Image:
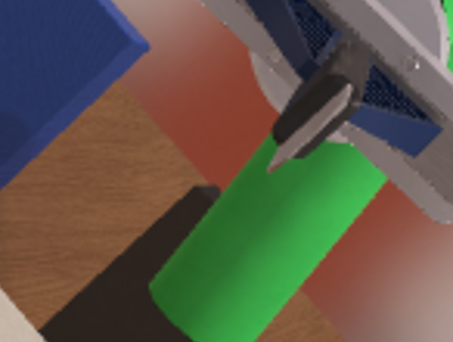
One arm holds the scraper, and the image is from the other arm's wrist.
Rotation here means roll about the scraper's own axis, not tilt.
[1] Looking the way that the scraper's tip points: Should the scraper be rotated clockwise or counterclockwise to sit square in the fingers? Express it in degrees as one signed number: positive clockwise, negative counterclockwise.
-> 4

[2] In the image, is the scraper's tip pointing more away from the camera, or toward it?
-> Toward
